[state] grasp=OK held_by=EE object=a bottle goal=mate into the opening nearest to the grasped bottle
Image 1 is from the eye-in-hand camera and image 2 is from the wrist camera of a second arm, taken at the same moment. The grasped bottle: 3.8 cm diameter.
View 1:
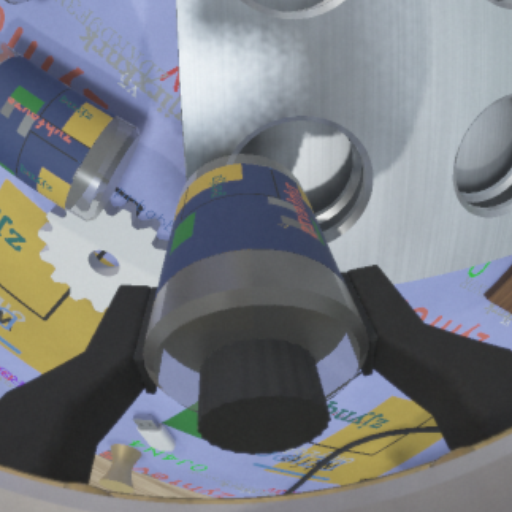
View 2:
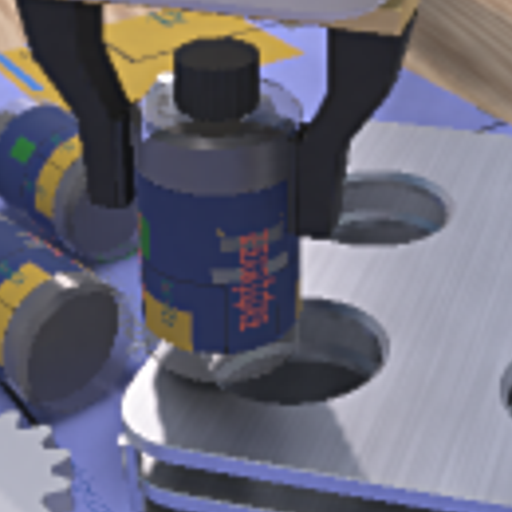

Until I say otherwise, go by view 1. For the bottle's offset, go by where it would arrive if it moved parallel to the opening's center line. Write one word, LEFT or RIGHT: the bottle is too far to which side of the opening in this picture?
LEFT

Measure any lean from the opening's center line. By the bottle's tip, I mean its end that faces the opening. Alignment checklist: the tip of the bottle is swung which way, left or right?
left

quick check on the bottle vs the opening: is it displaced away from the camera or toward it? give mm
away from the camera, 4 mm
